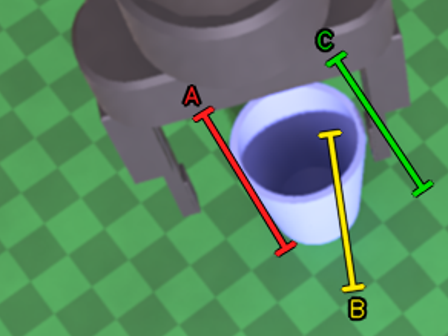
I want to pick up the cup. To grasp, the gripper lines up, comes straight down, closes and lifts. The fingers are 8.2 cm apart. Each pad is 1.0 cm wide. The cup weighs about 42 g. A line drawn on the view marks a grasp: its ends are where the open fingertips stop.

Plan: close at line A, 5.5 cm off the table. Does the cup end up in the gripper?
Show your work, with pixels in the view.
Open fingertips: (203, 114) and (285, 248)
Way in: clear.
The fingers overlap it by 1.9 cm from their tips.
They meet a corner or a slope.
That's too steep for friction to hold.
Answer: No
